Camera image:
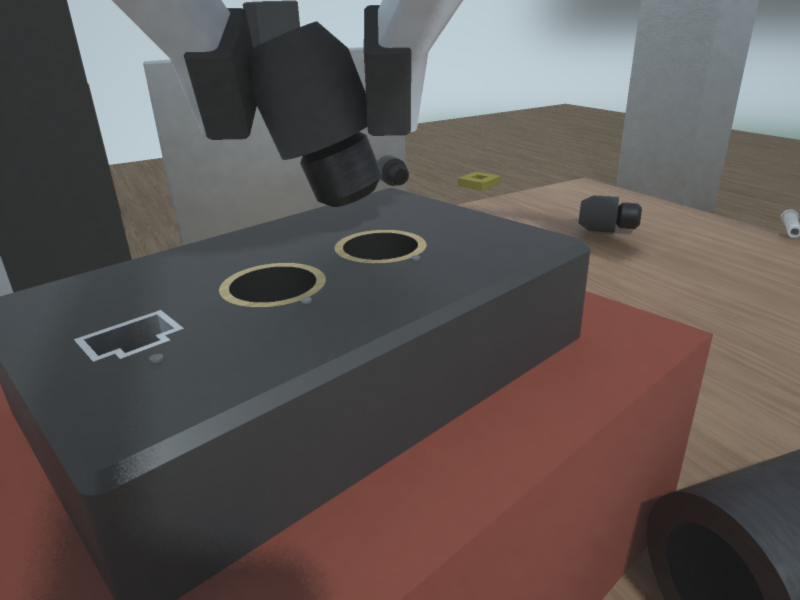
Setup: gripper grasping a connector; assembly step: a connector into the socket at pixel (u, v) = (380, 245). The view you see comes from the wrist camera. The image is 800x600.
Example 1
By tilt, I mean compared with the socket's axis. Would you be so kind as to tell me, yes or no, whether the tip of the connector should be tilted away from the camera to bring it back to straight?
Yes
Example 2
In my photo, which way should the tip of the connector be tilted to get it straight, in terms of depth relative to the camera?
Away from the camera
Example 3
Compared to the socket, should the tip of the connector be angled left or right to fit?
Left.
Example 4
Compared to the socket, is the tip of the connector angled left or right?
Right.
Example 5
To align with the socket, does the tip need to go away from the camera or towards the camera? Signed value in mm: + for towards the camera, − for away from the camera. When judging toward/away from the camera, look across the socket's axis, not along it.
10
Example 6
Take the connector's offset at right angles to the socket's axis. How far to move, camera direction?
10 mm toward the camera.
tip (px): (353, 196)
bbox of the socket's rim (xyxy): [342, 232, 417, 260]
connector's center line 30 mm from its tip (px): (297, 66)
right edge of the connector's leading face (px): (376, 187)
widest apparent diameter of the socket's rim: 75 px
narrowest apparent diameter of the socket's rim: 27 px
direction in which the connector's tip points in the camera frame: [0.36, 0.84, 0.40]
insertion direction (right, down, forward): [0.03, 0.90, 0.44]
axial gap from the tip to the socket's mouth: 9 mm
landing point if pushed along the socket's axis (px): (355, 231)
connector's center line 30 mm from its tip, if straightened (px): (344, 56)
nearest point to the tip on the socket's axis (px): (378, 208)
